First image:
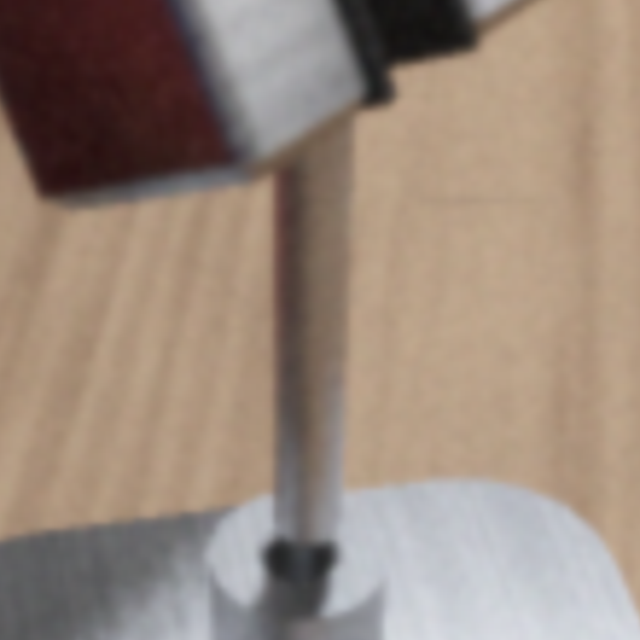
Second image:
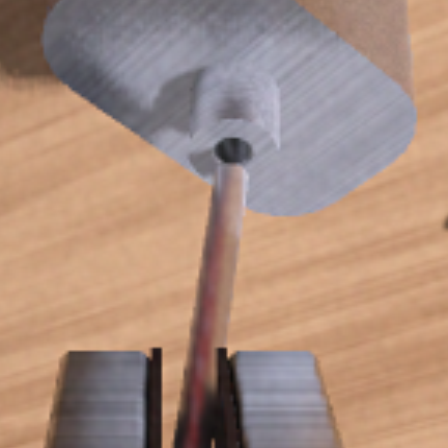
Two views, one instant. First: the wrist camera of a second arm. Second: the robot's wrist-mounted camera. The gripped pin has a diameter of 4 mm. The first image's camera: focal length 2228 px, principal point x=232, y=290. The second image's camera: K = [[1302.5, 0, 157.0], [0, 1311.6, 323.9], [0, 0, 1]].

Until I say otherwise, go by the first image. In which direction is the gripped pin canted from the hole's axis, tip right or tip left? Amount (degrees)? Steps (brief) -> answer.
Tip at x=307, y=518
20 mm back along its center line: x=312, y=264
If it were straight, that would be at x=314, y=242
The difference has a component of 1.6 px left
At about 19.3 px/mm, that's 1.6 / 19.3 = 0.1 mm
Its back end leans asin(0.1 / 20) = 0° that way
Final answer: 0°
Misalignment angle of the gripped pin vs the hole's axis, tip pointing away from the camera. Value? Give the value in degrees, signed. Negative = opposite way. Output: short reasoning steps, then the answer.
If it were straight, the gripped pin would be seen about 46° from end-on
It's seen about 41° from end-on
Its back end leans 46 - 41 = 5° closer to the camera, so its tip points farther from the camera
Final answer: 5
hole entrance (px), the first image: x=299, y=553
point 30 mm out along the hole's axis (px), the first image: x=307, y=131
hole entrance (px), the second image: x=232, y=152
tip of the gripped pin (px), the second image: x=231, y=176
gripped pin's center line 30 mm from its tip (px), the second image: x=200, y=393
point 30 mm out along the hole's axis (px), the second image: x=223, y=357
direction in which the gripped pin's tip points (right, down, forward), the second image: [0.14, -0.80, 0.58]
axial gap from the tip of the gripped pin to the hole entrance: 3.2 mm
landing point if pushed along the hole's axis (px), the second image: x=232, y=156
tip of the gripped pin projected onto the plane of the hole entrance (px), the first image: x=306, y=557
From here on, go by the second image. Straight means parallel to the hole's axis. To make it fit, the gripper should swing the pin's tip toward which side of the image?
Left
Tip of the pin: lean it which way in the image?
Left
